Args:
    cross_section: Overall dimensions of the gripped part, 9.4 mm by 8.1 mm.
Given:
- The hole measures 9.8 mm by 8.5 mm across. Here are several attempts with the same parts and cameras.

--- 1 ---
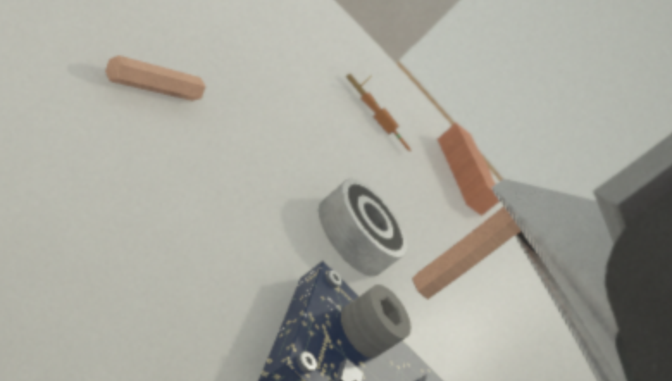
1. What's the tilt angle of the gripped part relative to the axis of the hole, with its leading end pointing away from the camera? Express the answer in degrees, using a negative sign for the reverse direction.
0

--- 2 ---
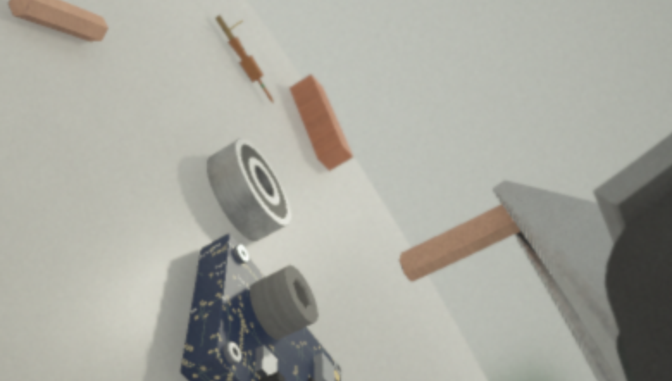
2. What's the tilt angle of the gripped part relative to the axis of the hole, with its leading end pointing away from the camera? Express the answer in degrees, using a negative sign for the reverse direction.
4

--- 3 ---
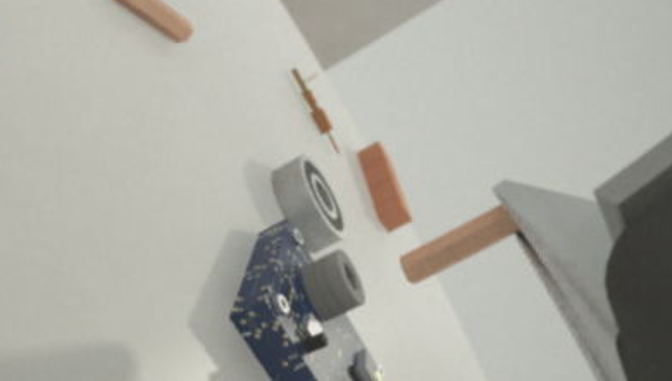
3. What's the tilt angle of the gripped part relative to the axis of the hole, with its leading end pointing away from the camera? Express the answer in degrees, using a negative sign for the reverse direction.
0

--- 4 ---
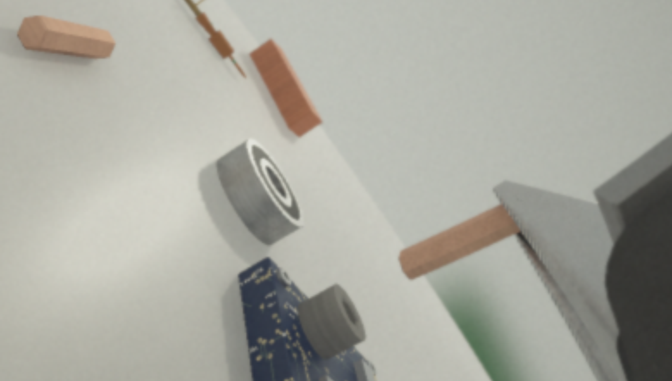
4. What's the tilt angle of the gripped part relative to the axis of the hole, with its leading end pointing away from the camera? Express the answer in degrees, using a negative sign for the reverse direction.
8

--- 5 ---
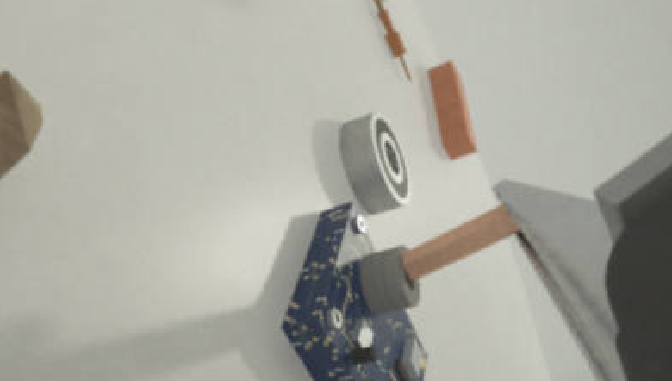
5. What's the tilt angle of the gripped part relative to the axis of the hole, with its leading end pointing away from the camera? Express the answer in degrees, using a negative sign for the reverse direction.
6

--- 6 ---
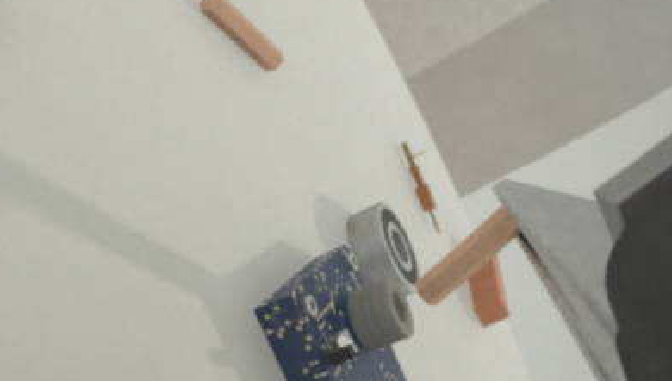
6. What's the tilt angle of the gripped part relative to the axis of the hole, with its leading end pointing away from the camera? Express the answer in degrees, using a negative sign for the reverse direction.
5

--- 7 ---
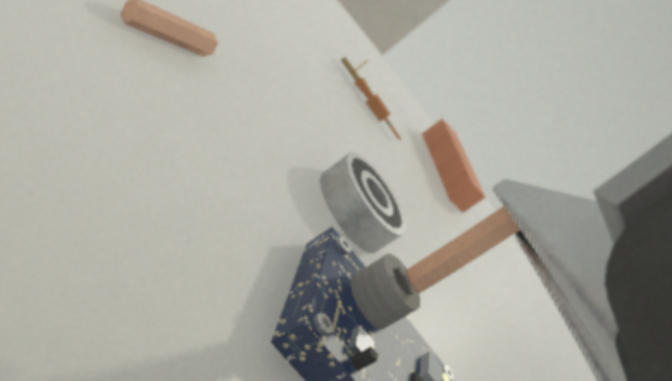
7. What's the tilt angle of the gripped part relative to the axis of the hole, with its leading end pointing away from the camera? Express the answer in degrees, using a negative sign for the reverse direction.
0

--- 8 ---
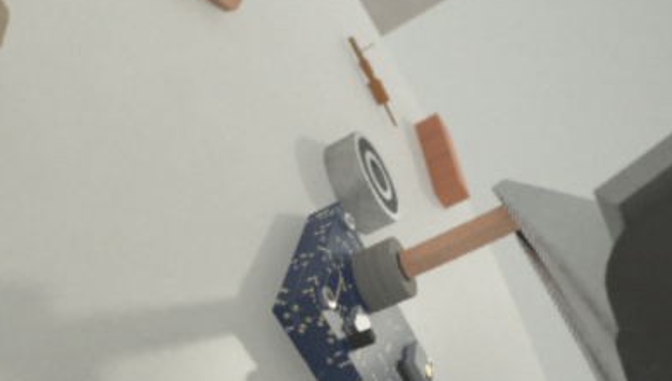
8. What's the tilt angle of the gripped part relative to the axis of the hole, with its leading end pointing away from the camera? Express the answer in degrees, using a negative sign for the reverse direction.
0
